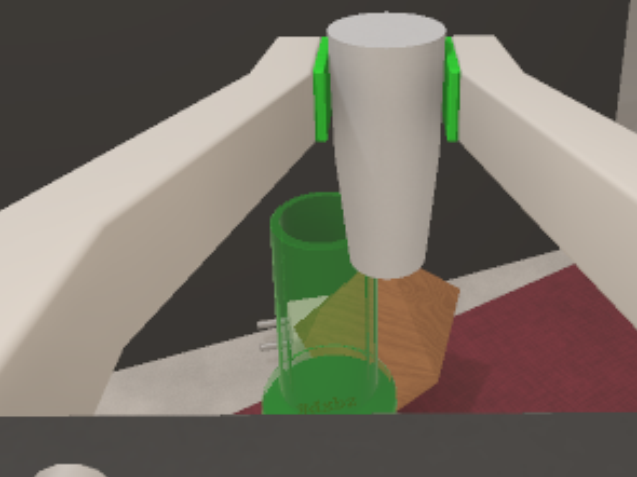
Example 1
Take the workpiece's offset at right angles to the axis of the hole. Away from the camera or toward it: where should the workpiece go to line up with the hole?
Away from it
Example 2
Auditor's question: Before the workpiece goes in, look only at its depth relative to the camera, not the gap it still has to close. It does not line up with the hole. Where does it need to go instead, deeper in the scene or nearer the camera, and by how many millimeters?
Deeper in the scene, 26.0 mm
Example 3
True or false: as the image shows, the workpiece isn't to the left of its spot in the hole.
True
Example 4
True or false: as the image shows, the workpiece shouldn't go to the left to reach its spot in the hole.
False
